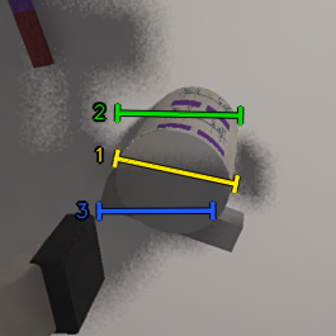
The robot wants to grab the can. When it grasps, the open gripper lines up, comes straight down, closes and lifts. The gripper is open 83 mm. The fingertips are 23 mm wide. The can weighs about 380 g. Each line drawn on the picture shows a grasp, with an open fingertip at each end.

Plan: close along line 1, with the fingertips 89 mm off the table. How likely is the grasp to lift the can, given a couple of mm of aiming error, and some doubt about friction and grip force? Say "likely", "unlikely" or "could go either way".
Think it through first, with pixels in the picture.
Open fingertips: [116, 158] and [235, 183]
Way in: clear.
The fingers overlap it by 21 mm from their tips.
Width at the pads: 73 mm
Once gripped, the pads press on it head-on.
Weight: about 380 g
Center of mass: [185, 153], 1 mm horizontally from the middle of where it's gripped
The pads can hold that.
Answer: likely
